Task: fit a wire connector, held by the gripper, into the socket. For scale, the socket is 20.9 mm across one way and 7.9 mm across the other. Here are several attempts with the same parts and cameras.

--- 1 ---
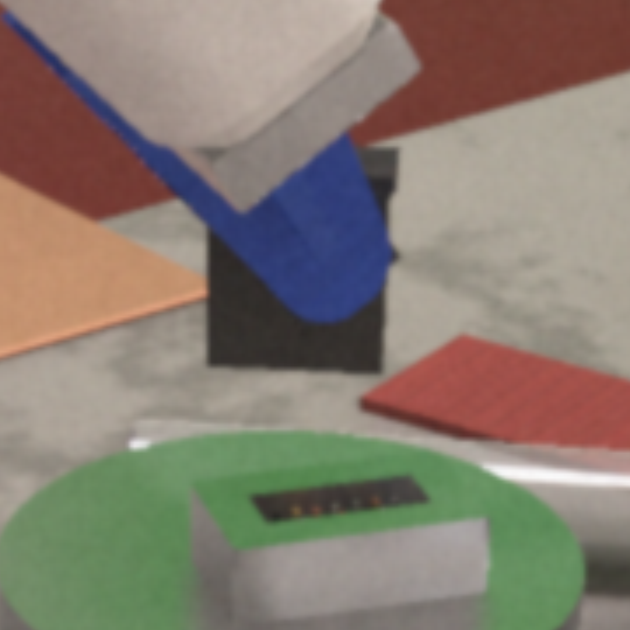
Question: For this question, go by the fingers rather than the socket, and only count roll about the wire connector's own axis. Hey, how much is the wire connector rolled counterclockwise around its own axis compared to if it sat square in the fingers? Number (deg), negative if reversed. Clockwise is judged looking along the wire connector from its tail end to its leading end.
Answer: -26.7
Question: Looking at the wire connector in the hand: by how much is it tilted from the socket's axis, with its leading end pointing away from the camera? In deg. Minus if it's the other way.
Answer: 3.5
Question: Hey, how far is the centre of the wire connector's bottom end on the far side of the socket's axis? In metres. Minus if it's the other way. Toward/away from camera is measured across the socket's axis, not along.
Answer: 0.0037
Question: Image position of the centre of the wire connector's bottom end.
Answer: (296, 357)
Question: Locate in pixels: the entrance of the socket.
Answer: (339, 498)

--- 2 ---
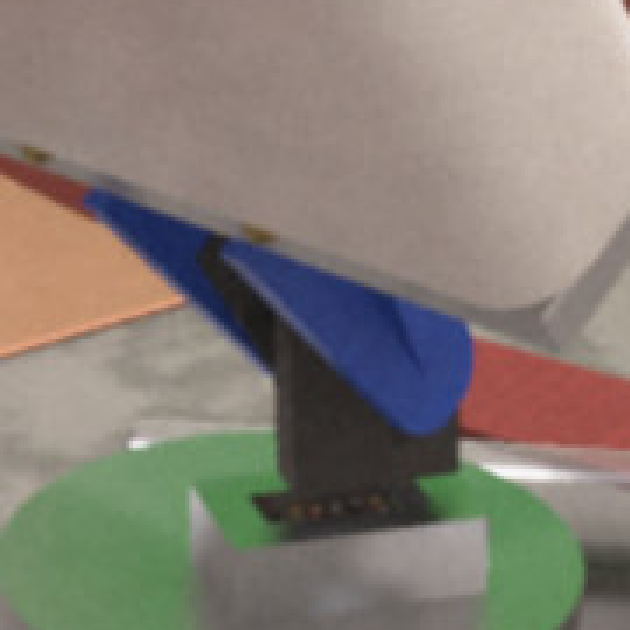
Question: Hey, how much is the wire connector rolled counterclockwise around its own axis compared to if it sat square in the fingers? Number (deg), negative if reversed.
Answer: -29.4
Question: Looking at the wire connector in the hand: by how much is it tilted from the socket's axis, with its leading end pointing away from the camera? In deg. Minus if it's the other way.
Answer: 1.1
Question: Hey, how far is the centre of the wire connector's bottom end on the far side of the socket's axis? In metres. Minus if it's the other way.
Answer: 0.0013
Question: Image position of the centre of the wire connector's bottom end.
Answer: (368, 473)
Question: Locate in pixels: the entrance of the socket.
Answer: (339, 498)
